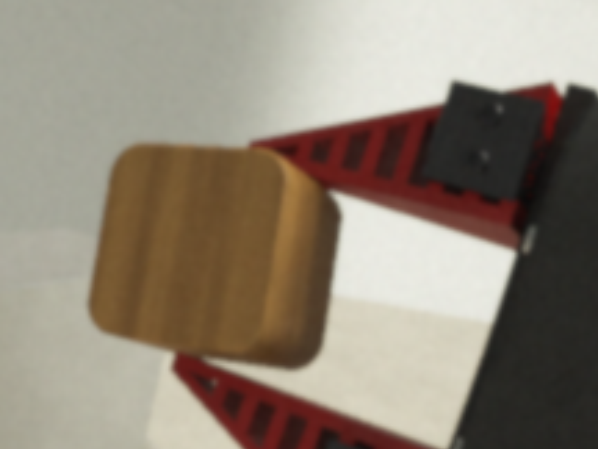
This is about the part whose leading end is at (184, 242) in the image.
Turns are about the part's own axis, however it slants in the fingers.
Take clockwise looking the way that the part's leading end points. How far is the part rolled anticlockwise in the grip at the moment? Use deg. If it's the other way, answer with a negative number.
-11

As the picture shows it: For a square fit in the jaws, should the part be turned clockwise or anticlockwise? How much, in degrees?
11° clockwise

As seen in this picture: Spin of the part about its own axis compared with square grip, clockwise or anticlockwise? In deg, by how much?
11° anticlockwise
